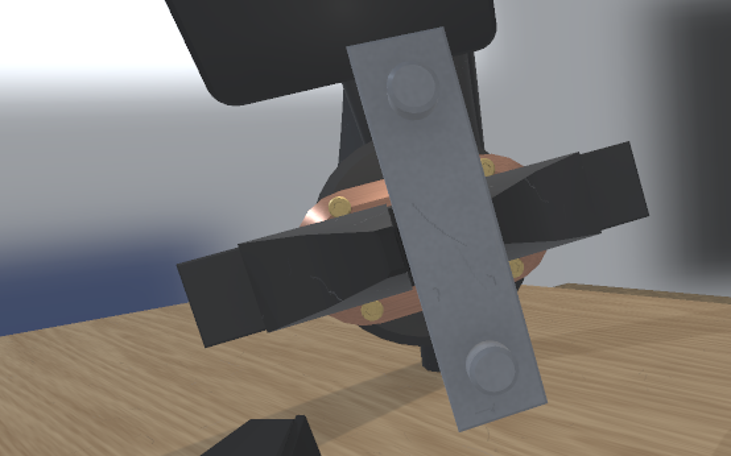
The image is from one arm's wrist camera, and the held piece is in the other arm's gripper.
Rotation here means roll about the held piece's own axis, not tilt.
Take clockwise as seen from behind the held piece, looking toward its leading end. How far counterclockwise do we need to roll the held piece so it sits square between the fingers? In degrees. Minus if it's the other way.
-1

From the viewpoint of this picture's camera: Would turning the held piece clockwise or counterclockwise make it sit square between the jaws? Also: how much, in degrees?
Counterclockwise, 1 degree

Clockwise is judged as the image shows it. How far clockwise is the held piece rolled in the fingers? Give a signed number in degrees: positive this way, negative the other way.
1

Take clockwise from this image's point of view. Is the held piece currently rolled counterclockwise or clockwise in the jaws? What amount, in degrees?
Clockwise, 1 degree
